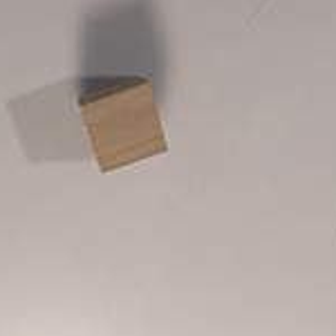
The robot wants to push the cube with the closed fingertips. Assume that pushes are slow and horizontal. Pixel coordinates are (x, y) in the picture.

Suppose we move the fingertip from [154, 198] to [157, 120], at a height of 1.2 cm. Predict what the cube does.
It slides, and turns counterclockwise by about 30° (seen from above).
